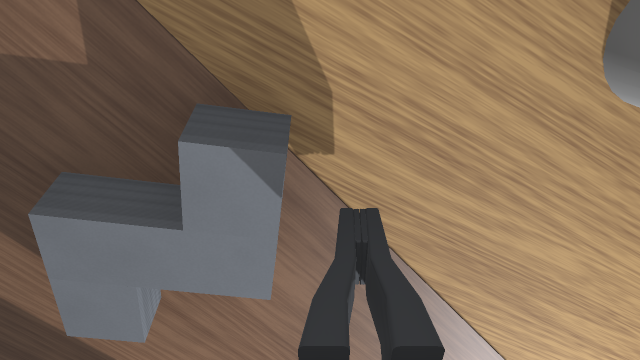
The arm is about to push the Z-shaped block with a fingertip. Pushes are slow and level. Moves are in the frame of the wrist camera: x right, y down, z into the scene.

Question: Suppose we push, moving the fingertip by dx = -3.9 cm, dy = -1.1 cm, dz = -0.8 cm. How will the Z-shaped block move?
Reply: It slides, and turns counterclockwise by about 15° (seen from above).

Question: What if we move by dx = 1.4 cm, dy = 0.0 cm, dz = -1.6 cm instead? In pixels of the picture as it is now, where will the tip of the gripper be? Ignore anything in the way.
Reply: (409, 236)

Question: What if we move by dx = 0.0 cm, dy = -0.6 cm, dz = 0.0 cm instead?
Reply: (358, 212)
